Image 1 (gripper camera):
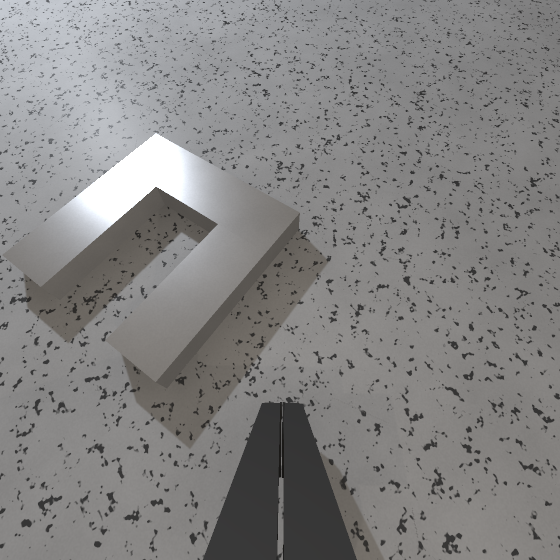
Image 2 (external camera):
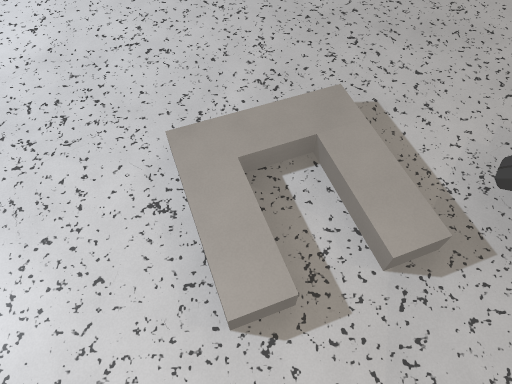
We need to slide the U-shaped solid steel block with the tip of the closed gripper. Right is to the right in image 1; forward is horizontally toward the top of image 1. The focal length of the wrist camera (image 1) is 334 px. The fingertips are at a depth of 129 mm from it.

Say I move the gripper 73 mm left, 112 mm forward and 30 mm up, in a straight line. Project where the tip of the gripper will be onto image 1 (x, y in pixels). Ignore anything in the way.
(123, 140)

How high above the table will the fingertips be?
40 mm

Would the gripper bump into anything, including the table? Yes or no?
No

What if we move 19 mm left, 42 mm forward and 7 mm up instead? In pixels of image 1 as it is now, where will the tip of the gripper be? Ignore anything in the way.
(236, 300)
